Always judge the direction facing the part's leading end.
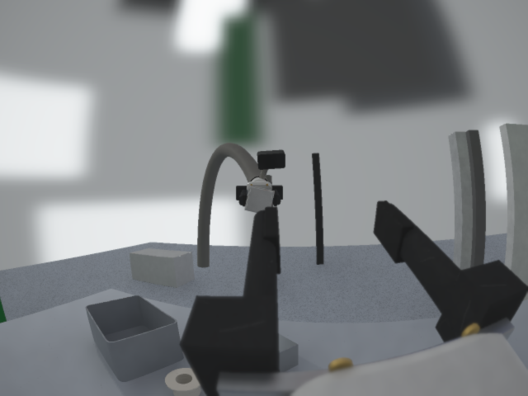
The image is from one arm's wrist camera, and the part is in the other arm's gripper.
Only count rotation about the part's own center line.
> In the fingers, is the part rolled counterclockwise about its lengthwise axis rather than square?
No

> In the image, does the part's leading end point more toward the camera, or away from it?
Toward
